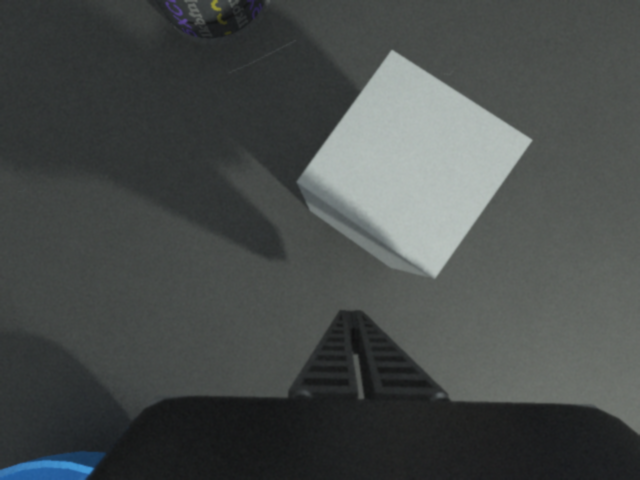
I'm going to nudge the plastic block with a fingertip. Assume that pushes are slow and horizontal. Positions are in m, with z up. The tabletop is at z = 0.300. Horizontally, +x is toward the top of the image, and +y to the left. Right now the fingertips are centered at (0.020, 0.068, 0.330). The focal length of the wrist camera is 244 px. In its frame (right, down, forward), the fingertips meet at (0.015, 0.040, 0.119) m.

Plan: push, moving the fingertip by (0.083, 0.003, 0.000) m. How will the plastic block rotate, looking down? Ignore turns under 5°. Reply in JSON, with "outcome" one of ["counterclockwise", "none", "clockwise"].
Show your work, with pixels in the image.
The push goes from (350, 322) to (342, 156).
In the image, it goes mostly up.
The center of mass is at (391, 185).
The push's line passes left of the center of mass.
Pushing up, left of the center of mass, turns it clockwise.
Answer: {"outcome": "clockwise"}

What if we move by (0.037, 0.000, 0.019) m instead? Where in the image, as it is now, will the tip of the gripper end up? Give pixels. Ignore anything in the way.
(353, 246)

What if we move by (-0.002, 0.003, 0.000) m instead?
(344, 326)

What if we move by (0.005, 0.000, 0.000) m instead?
(350, 312)

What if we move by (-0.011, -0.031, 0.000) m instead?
(415, 347)

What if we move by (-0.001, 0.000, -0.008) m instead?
(349, 319)
